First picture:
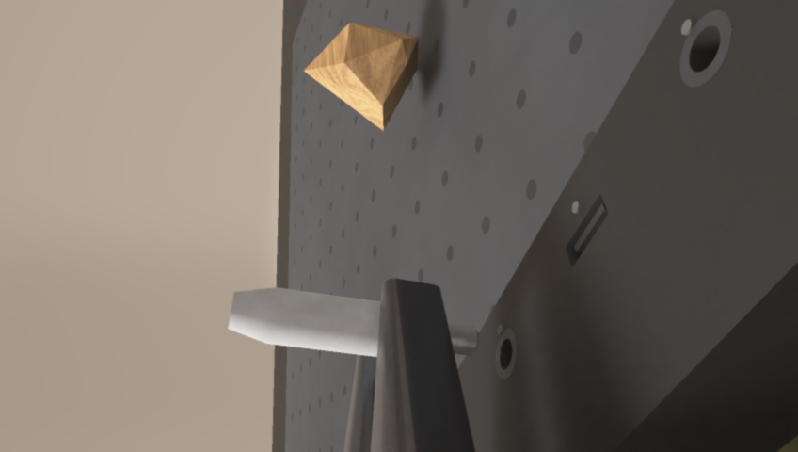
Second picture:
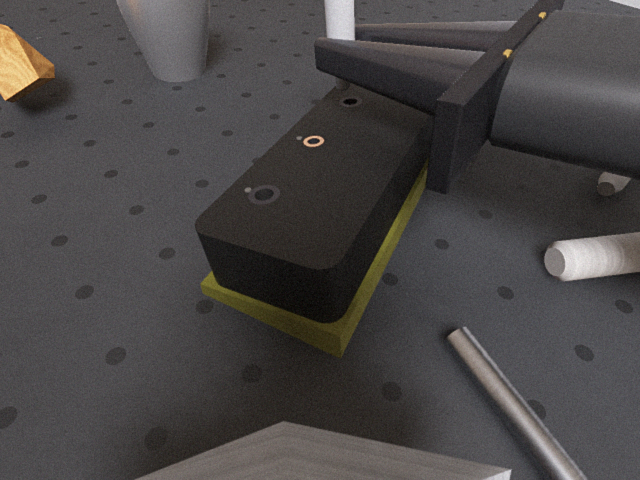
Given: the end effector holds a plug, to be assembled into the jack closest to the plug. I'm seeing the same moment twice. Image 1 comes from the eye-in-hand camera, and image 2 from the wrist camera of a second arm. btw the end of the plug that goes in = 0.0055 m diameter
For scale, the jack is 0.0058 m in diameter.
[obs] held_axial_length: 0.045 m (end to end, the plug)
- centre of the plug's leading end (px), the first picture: [475, 341]
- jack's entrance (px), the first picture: [506, 353]
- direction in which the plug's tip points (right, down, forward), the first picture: [0.97, 0.16, 0.21]
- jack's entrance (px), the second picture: [350, 101]
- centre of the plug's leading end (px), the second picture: [343, 88]
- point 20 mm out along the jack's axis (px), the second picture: [349, 49]
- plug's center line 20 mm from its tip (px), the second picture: [340, 33]
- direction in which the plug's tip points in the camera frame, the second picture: [0.09, 0.71, 0.70]
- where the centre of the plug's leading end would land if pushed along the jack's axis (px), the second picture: [343, 101]
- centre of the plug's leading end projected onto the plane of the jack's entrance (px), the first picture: [502, 345]

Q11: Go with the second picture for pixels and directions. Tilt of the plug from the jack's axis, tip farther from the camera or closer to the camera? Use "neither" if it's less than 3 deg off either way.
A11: neither

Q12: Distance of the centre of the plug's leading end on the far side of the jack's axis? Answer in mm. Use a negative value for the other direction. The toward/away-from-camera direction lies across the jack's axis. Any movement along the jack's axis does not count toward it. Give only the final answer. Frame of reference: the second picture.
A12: 0.3

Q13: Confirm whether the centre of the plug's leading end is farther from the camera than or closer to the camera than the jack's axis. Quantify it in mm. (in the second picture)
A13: 0.3 mm farther

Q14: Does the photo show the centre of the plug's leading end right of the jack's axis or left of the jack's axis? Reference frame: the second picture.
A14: left

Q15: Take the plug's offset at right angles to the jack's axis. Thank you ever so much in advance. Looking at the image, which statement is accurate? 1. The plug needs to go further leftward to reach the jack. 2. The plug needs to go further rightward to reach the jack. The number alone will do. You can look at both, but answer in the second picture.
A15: 2

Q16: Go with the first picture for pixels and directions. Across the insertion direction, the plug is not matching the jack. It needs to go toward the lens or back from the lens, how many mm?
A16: Toward the lens, 2.3 mm.

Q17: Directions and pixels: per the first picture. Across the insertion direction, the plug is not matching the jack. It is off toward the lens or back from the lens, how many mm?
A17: Back from the lens, 2.3 mm.

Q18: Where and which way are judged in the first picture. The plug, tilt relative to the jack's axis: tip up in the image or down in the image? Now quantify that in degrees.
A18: 1 deg up

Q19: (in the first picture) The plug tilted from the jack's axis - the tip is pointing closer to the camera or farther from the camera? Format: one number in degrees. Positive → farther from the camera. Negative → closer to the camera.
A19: -1
